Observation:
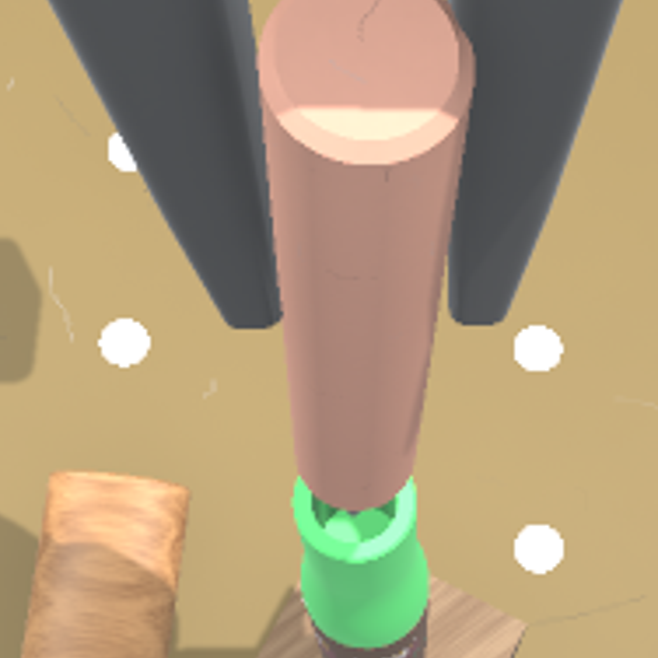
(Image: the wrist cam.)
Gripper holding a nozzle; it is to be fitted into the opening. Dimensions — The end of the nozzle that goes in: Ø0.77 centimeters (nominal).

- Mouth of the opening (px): x=354, y=500
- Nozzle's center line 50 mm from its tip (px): x=358, y=357
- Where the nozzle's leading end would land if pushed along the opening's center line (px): x=354, y=516
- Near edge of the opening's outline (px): x=360, y=542
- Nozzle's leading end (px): x=353, y=510
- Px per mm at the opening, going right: 8.1
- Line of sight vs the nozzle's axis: 16°
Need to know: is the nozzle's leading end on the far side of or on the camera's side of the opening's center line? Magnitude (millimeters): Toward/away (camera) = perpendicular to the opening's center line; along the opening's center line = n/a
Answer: Camera's side, 2.0 mm
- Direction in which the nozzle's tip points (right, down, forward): [-0.09, 0.16, 0.98]
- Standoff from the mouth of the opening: 2.8 mm
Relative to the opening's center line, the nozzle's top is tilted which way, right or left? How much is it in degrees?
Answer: Right, 3°
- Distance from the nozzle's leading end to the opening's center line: 2.0 mm
